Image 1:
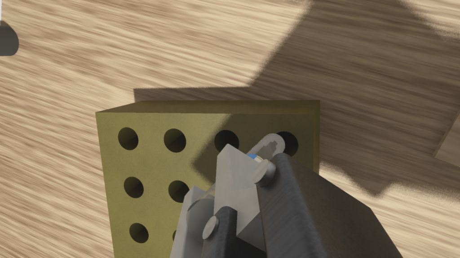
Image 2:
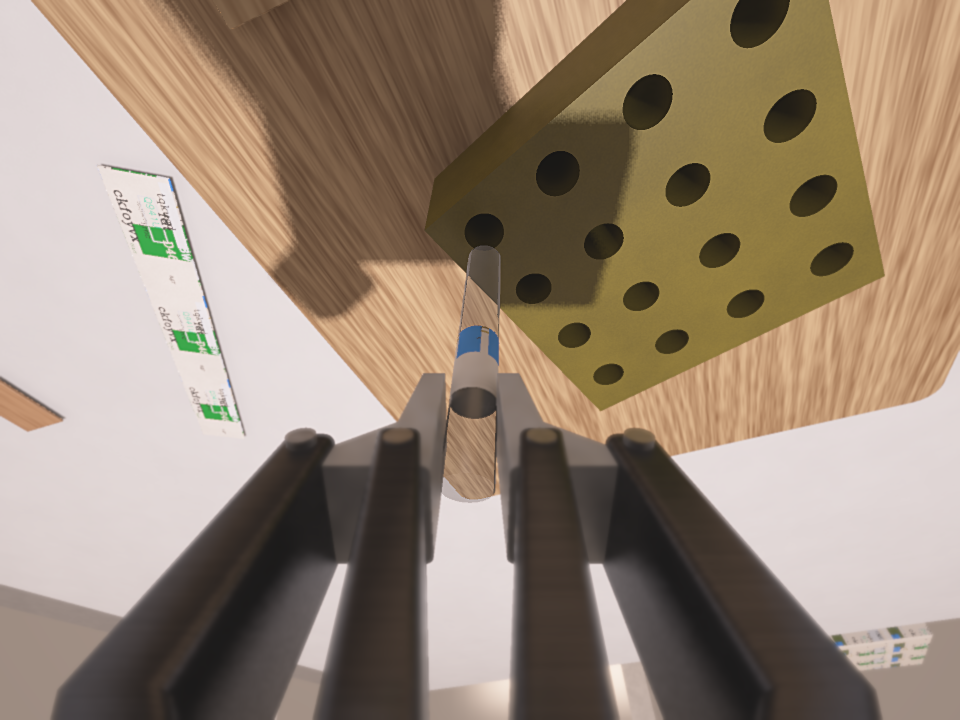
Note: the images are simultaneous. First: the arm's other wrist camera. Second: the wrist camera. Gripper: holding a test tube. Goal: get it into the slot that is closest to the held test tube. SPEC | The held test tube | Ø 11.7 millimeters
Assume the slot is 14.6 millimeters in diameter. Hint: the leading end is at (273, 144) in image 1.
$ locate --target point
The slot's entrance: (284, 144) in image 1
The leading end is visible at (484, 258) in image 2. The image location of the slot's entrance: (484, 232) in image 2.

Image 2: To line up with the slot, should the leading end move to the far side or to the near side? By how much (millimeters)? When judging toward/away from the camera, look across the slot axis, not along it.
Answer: near side, 4.6 mm
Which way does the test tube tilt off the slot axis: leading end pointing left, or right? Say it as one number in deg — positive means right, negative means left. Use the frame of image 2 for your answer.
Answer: 3
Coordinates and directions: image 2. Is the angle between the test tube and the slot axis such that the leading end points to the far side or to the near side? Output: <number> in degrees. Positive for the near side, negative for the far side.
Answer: 1
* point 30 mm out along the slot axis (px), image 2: (486, 275)
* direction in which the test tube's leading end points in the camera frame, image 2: [0.06, -0.70, 0.72]
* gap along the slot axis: 11.2 mm
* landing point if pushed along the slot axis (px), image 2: (484, 244)
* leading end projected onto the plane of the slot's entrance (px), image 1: (277, 139)
